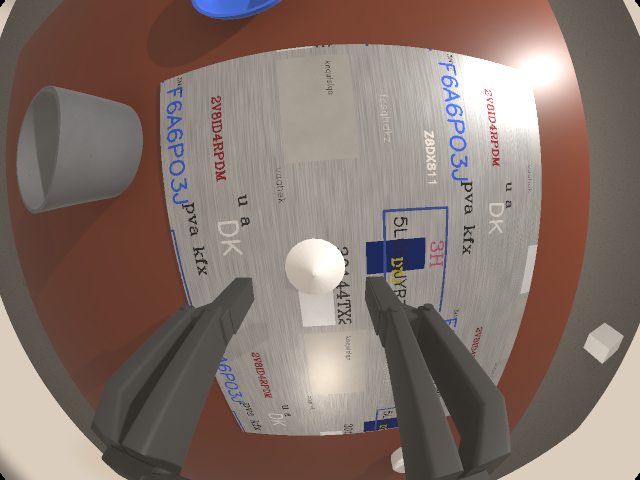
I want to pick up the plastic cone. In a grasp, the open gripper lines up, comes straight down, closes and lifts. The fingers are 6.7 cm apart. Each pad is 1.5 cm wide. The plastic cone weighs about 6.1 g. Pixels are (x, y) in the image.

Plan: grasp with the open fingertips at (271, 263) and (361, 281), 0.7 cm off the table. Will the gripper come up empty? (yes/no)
yes
